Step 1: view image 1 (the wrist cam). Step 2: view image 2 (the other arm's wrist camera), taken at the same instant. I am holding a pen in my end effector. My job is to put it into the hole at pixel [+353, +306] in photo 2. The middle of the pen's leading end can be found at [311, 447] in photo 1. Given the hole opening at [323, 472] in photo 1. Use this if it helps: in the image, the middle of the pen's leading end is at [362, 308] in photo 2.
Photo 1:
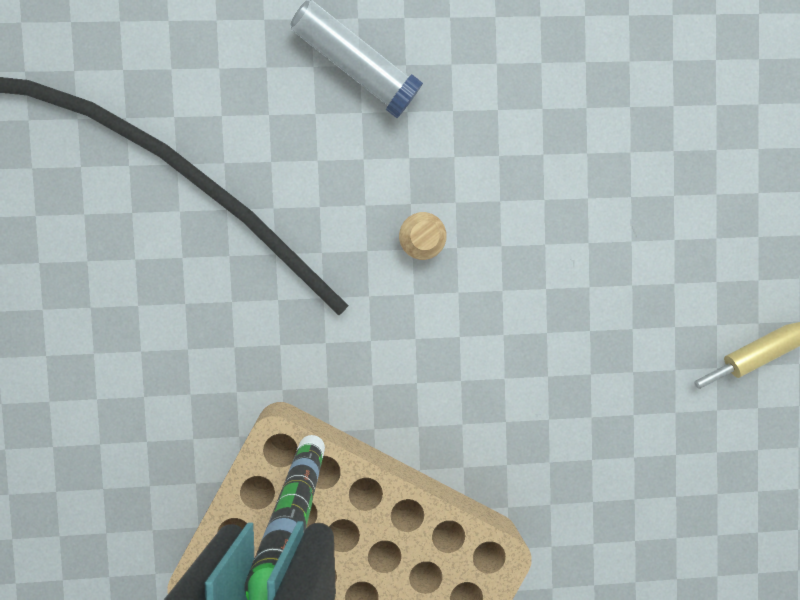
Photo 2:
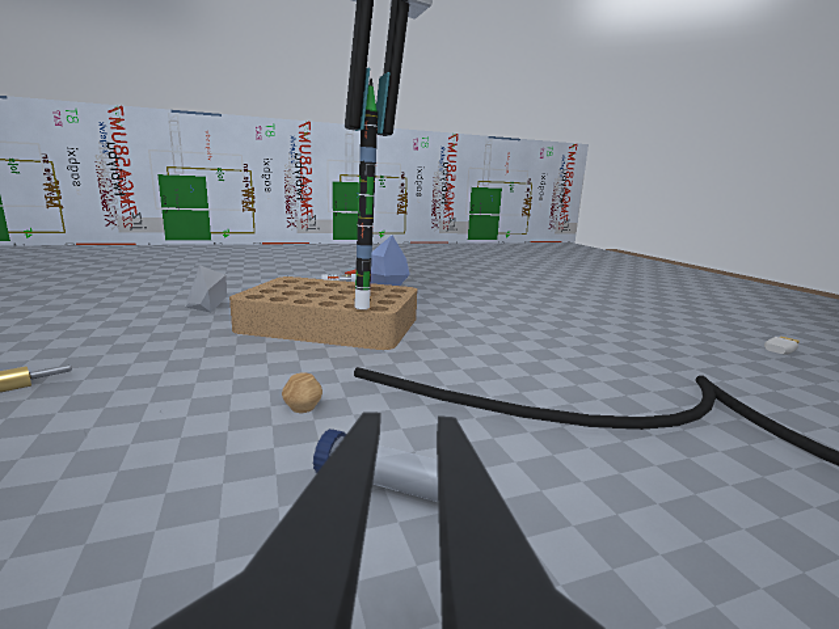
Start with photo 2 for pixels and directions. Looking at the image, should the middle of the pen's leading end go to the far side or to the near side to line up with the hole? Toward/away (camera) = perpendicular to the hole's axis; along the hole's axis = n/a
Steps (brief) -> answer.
Photo 2: leading end at [362, 308], hole at [353, 306]
Photo 1: leading end at [311, 447], hole at [323, 472]
Let g be the gap along the axis, d the offset away from photo 2's camera, and s the offset to the right in photo 2
s ≈ 6.2 mm
In photo 2 it looks -1.4 mm out along the axis: 0.96 g + 0.27 d = -1.4
In photo 1 it looks -9.1 mm out along the axis: 0.3 g + 0.95 d - 0.06 s = -9.1
Solving: g = 1.2 mm, d = -9.6 mm
Answer: Far side
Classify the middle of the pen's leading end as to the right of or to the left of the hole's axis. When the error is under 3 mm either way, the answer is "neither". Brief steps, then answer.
Leading end at [362, 308], hole at [353, 306]
Gap along the axis ≈ 1.3 mm
Pushed straight in, it lands at [362, 310]
Its miss has a component of 8.9 px right
Scale that way ≈ 1.44 px/mm
Offset = 8.9 / 1.44 = 6.2 mm
Answer: Right
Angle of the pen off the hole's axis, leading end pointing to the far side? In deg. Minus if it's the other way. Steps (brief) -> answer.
If it were straight, the pen would be seen about 74° from end-on
It's seen about 72° from end-on
Its back end leans 74 - 72 = 2° to the near side, so its leading end points to the far side
Answer: +2
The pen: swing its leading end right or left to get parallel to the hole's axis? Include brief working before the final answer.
Leading end at [362, 308]
50 mm back along its center line: [364, 235]
If it were straight, that would be at [362, 235]
The difference has a component of 2.4 px right
At about 1.53 px/mm, that's 2.4 / 1.53 = 1.6 mm
Its back end leans asin(1.6 / 50) = 2° that way, so its leading end points left
Answer: Right
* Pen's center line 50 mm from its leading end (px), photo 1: [300, 484]
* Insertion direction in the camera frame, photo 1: [-0.08, -0.07, 0.99]
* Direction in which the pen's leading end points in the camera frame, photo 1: [-0.05, -0.04, 1.00]
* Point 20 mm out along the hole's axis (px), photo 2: [353, 278]
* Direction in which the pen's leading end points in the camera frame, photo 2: [-0.08, 0.95, 0.31]
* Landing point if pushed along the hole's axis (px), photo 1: [312, 446]
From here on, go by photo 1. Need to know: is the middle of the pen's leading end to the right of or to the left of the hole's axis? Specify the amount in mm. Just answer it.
Left, 5.9 mm
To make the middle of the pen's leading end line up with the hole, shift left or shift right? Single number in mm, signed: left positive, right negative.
-5.9
